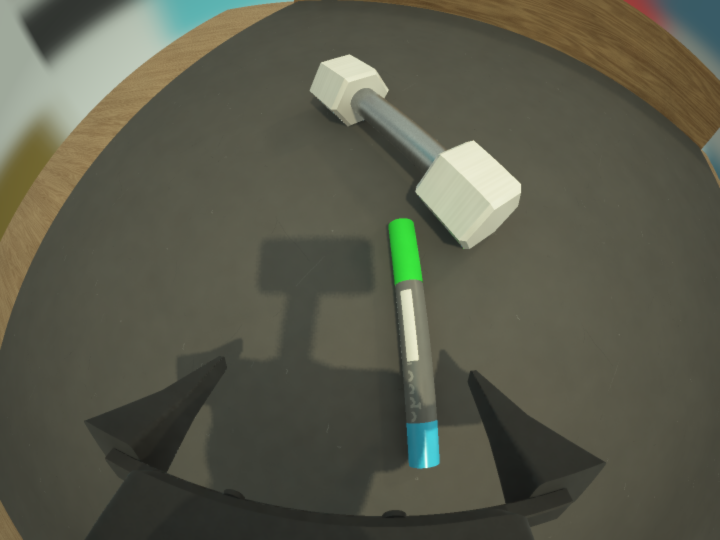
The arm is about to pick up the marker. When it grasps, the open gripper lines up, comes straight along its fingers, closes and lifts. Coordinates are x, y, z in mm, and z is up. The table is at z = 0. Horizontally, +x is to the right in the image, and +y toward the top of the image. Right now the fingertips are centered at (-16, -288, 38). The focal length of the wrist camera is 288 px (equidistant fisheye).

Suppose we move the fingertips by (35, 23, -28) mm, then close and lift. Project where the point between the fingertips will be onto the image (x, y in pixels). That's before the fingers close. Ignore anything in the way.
(413, 334)

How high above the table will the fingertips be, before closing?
10 mm

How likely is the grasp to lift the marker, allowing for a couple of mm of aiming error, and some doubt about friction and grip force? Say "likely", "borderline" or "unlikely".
likely
